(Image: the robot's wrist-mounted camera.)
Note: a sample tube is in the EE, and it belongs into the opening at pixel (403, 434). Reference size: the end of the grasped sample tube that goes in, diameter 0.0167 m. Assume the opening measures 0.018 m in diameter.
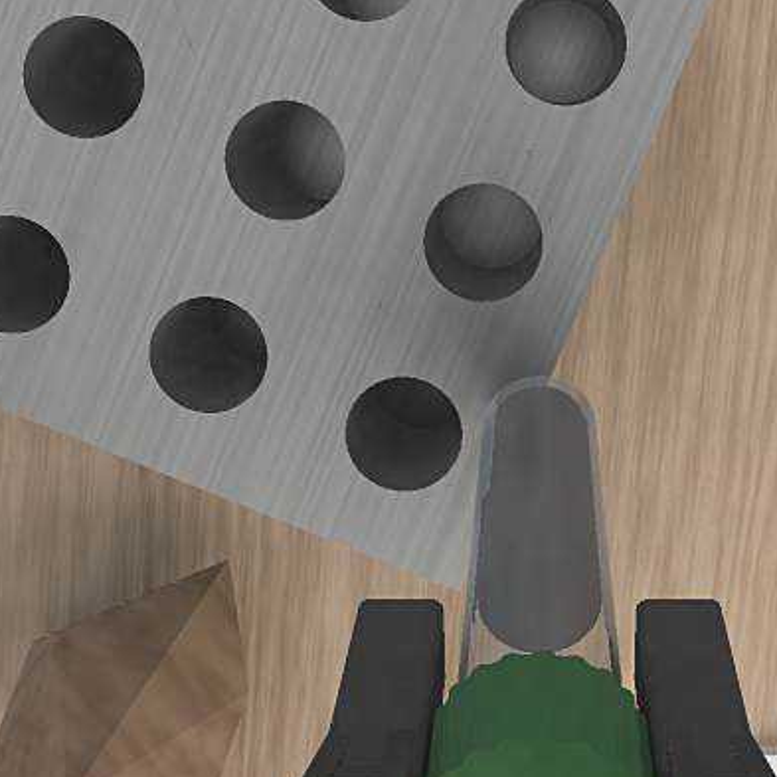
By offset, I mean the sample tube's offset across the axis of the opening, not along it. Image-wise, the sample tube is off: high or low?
High
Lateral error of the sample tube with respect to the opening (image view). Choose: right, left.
Right
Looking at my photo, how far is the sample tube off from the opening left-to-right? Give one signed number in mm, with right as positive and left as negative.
+20.8 mm
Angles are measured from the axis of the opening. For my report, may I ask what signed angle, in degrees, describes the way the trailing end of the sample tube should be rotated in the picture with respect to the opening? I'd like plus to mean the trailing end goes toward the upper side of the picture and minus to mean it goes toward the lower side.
+10°
